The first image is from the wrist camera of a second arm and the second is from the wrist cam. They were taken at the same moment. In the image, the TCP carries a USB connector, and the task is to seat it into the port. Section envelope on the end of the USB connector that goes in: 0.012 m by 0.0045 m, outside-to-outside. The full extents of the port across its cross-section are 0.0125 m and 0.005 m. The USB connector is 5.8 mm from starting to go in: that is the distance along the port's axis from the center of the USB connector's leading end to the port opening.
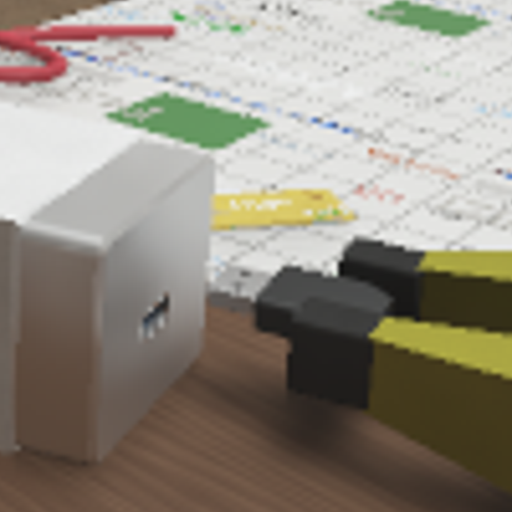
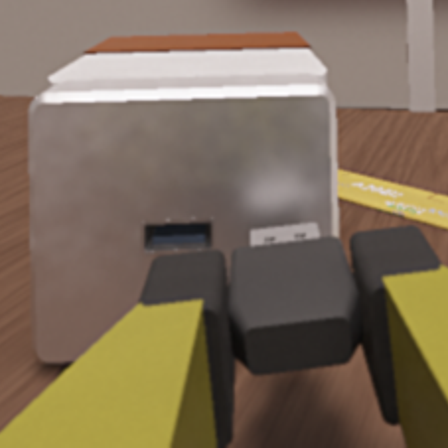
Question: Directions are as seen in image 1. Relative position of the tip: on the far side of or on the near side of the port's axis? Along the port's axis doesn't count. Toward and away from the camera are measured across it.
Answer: Far side

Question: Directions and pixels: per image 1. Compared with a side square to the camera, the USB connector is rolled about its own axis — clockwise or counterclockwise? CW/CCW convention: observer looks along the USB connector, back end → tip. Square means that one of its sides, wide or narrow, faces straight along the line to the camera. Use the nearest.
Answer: Counterclockwise

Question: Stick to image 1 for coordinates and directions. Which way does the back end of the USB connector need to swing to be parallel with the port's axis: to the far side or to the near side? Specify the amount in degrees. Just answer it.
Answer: 1 deg to the far side

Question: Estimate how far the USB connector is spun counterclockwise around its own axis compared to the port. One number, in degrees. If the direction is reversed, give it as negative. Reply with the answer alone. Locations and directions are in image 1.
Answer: 5

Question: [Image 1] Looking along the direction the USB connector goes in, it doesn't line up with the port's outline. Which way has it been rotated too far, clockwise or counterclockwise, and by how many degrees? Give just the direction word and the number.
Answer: counterclockwise 5

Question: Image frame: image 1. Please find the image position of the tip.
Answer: (217, 283)

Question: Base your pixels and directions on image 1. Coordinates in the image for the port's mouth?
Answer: (155, 316)

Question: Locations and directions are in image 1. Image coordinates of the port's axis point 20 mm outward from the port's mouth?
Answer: (245, 338)

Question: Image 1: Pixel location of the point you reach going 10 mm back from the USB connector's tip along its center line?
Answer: (260, 294)

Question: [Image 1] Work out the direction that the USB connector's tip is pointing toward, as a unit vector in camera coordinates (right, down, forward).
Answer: [-0.92, -0.22, 0.33]

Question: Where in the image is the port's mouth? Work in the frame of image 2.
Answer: (178, 236)

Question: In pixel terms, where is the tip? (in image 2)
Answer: (284, 238)

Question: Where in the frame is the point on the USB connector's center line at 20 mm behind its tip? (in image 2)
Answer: (291, 287)

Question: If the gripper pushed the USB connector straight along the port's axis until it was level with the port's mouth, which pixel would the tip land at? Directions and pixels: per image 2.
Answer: (282, 227)

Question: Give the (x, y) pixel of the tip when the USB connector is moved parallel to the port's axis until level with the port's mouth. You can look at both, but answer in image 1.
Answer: (192, 277)
